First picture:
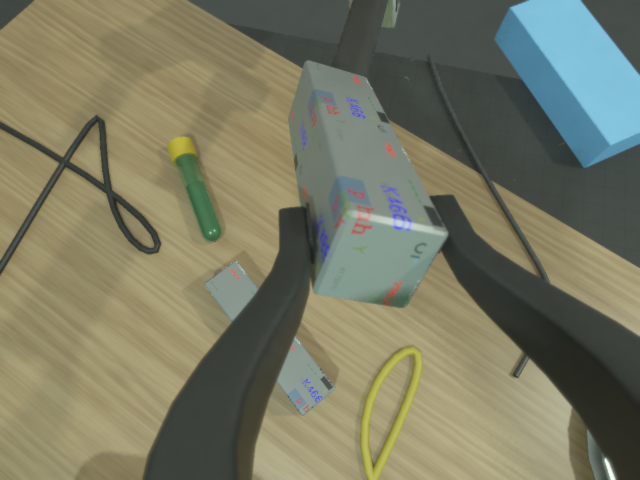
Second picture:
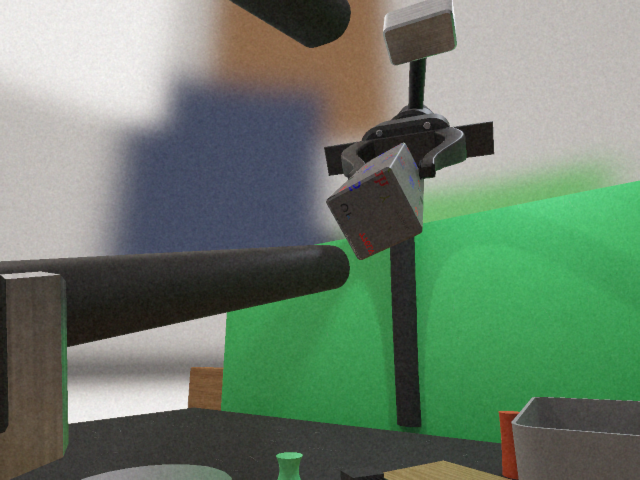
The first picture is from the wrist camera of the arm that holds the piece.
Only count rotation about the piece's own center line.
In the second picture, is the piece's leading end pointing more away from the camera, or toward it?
toward
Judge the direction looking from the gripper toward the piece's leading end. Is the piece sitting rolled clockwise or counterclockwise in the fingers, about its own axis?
clockwise
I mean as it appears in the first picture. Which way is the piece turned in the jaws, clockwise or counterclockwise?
clockwise
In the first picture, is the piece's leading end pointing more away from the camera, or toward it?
away
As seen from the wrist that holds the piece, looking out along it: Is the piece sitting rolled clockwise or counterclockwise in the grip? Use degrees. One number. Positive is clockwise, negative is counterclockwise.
21
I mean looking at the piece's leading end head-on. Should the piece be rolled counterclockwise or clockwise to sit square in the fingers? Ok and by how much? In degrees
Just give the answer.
clockwise, 21°
